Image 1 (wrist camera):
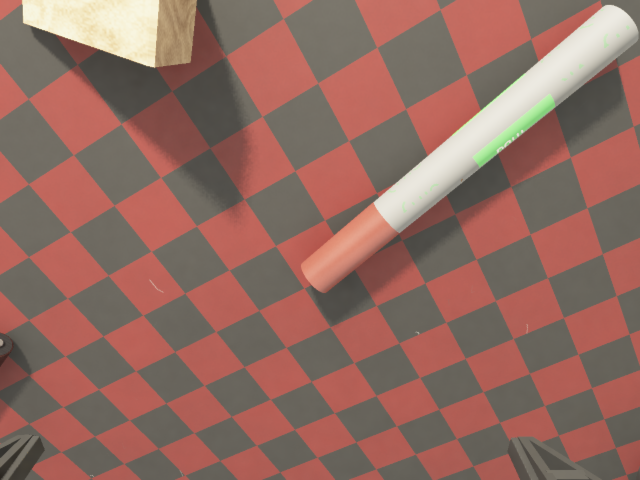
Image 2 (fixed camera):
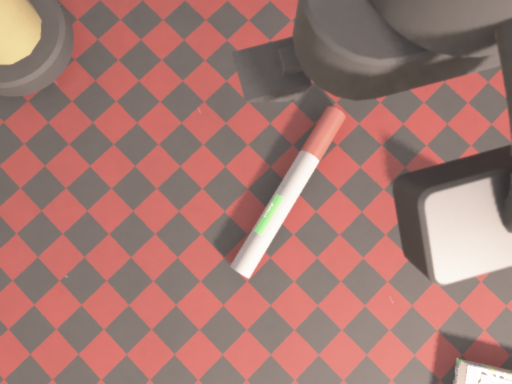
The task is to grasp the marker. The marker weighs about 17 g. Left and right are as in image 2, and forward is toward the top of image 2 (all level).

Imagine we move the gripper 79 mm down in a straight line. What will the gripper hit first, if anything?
Nothing
